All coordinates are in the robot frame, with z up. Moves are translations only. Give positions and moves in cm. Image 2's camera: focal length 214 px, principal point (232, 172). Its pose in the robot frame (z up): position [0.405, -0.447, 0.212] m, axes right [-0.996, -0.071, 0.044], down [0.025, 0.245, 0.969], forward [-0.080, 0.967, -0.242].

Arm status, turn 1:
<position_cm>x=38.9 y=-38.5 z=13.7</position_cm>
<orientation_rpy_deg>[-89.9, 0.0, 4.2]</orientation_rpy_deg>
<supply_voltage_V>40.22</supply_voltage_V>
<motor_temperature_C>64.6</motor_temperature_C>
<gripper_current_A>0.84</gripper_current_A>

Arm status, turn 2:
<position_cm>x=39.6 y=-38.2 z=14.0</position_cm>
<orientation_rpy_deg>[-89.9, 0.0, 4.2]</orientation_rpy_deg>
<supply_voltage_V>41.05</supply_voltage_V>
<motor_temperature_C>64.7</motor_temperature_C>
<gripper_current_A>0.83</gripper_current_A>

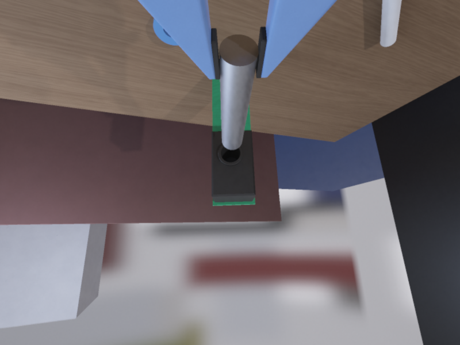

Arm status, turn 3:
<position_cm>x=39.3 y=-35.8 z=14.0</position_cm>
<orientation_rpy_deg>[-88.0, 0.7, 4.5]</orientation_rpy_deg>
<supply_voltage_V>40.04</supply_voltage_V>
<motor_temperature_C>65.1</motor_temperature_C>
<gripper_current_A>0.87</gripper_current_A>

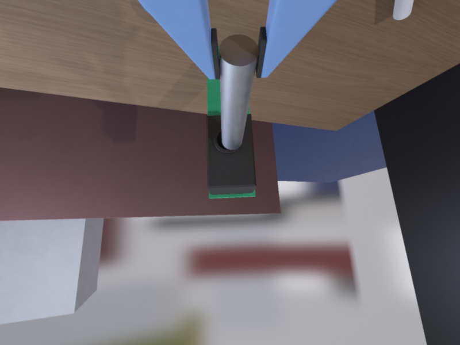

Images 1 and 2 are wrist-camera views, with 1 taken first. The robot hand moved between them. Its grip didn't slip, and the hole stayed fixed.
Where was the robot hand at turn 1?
x=38.9 y=-38.5 z=13.7
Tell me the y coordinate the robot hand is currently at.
-35.8 cm
